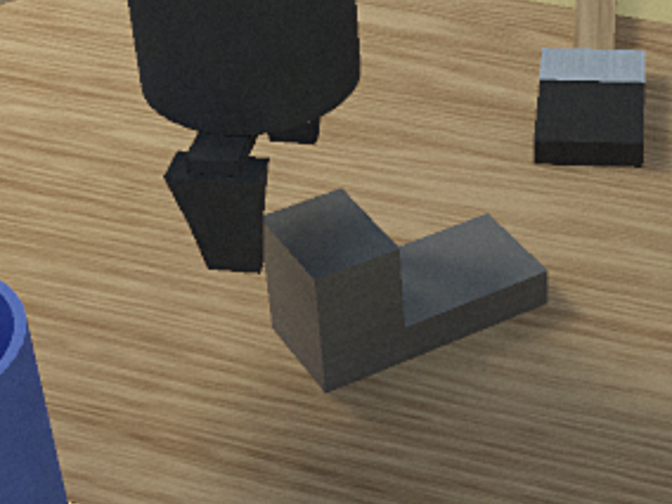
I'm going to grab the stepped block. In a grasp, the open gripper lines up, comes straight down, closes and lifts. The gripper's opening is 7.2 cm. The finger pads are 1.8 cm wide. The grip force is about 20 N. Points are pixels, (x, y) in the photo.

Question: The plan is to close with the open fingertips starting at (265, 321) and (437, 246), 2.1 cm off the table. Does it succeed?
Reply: Yes
